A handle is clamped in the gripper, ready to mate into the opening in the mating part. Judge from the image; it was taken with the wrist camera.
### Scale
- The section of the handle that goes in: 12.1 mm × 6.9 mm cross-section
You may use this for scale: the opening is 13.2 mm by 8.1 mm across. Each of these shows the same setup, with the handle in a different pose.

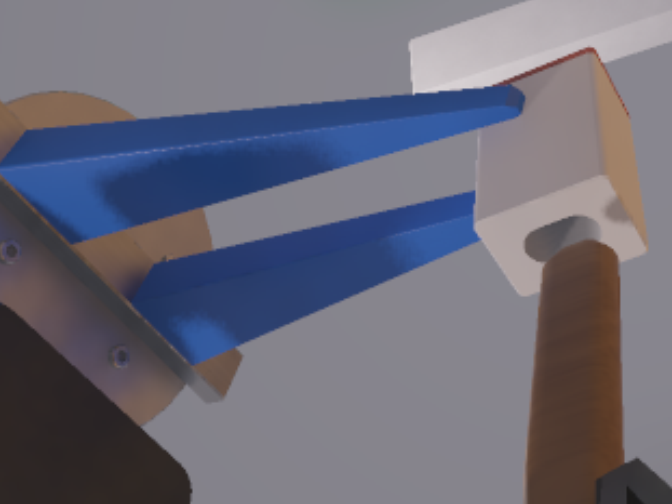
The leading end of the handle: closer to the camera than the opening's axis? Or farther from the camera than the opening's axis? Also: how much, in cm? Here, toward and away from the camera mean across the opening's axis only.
0.45 cm closer
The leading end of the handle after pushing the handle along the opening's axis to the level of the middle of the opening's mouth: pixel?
(578,217)

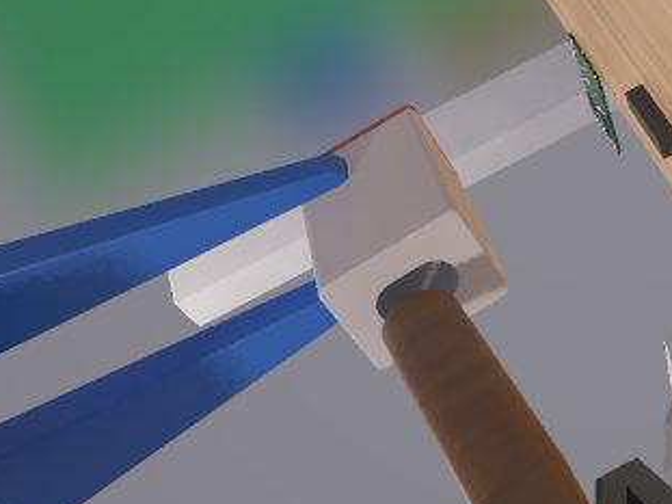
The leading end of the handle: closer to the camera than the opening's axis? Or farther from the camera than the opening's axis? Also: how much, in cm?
0.18 cm farther
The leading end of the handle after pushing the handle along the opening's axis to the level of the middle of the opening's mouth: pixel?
(411,305)

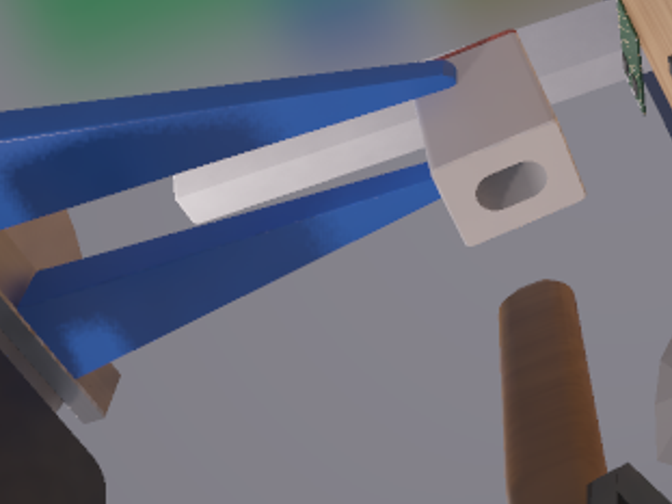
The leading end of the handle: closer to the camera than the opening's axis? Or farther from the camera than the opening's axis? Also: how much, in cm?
0.12 cm farther
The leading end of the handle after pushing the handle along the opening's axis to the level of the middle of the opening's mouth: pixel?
(502,195)

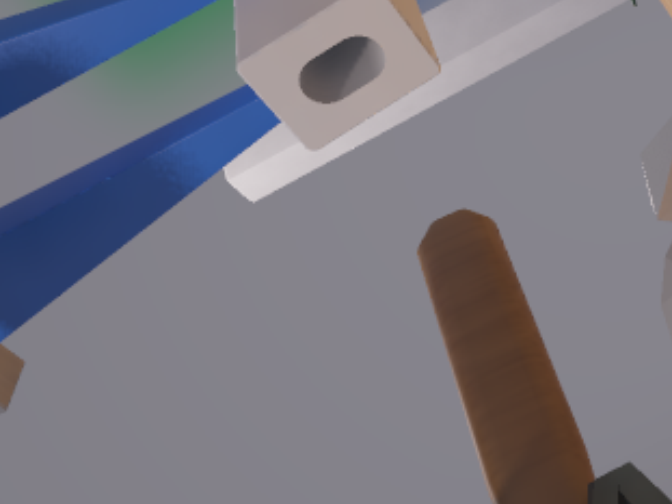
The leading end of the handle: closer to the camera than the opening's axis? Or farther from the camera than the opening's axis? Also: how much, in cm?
2.12 cm farther
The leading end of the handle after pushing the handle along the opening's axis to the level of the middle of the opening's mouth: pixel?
(434,169)

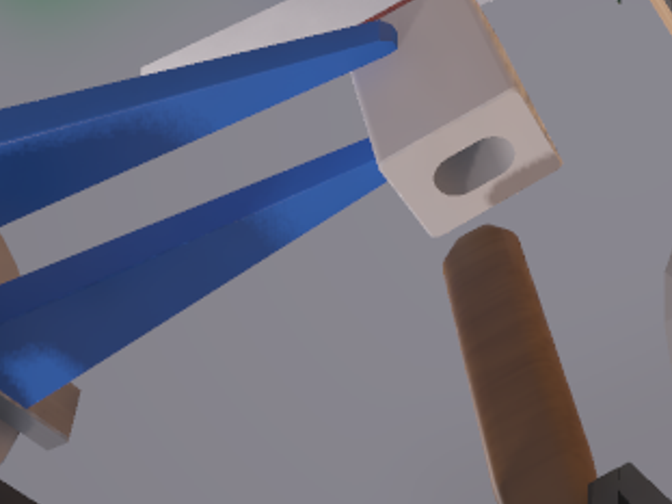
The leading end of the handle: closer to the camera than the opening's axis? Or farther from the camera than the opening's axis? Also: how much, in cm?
0.67 cm farther
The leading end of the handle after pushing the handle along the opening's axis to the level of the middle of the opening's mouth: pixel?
(463,206)

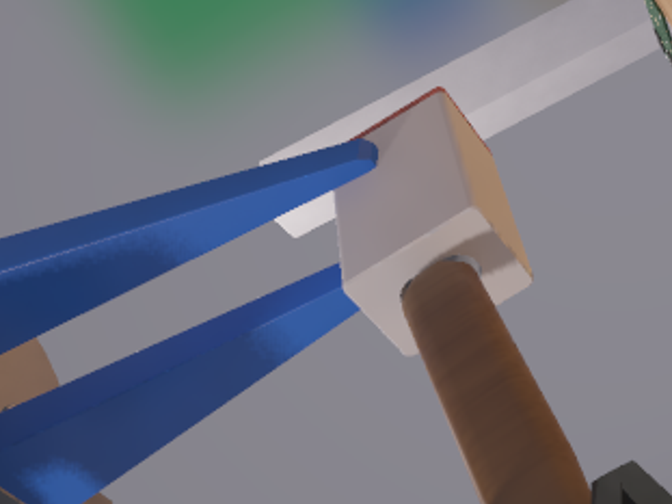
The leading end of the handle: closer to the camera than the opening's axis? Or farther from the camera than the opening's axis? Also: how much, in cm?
0.23 cm closer
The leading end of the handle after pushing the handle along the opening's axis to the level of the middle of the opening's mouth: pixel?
(432,275)

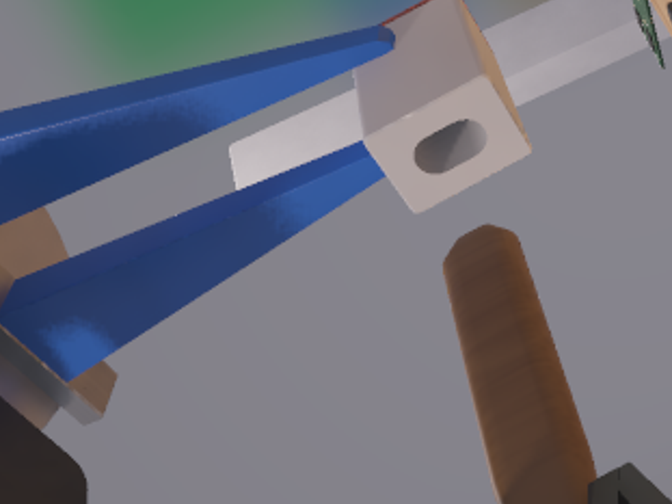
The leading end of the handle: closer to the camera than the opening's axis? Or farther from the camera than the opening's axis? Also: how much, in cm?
0.00 cm
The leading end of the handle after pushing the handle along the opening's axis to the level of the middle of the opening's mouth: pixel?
(450,147)

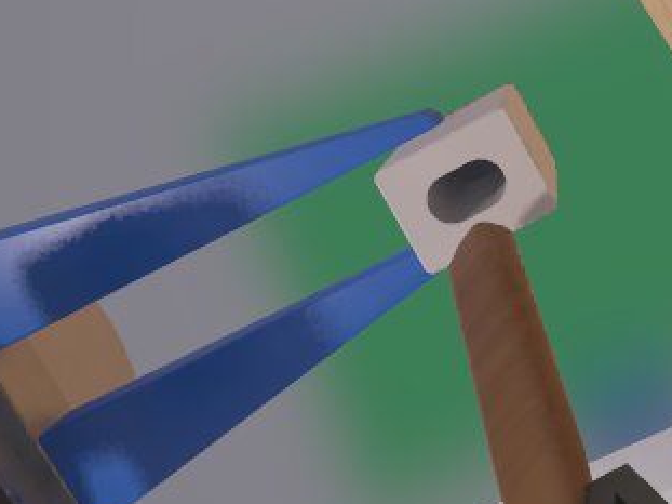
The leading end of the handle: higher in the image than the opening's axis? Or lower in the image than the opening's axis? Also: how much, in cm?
0.54 cm lower
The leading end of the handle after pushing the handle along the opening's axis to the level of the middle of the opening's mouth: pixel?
(480,224)
